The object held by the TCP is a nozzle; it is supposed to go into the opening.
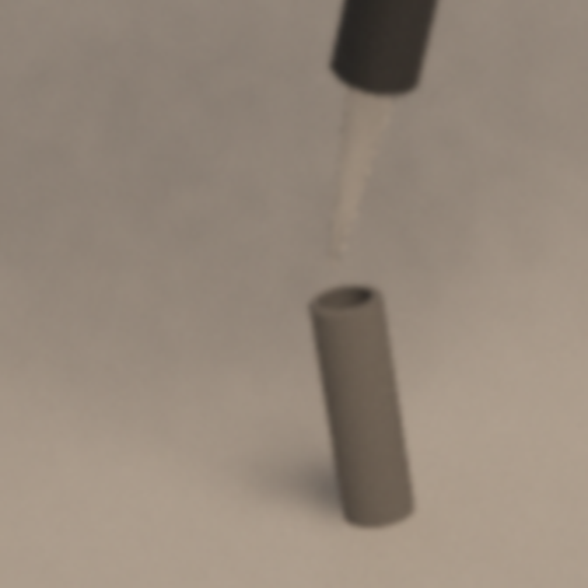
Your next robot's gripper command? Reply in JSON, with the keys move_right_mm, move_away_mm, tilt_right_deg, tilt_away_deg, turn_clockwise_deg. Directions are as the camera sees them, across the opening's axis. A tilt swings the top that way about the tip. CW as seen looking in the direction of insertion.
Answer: {"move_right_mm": 1.1, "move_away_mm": -7.2, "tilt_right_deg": -20, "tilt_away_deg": 4, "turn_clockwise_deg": 0}
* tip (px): (331, 266)
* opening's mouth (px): (345, 298)
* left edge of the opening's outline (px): (317, 302)
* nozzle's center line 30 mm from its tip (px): (378, 56)
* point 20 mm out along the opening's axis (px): (322, 154)
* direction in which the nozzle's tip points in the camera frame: [-0.20, 0.90, 0.38]
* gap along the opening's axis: 1.9 mm
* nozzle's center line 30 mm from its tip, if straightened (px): (297, 51)
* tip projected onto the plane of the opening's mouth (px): (333, 279)
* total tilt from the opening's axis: 20°
